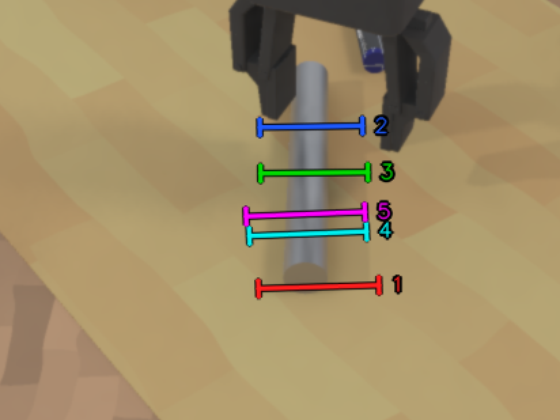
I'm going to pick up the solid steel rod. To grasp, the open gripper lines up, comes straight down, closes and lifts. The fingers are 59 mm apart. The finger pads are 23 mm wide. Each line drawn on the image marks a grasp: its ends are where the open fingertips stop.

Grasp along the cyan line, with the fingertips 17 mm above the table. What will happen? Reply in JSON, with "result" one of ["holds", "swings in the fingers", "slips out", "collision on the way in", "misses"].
{"result": "slips out"}
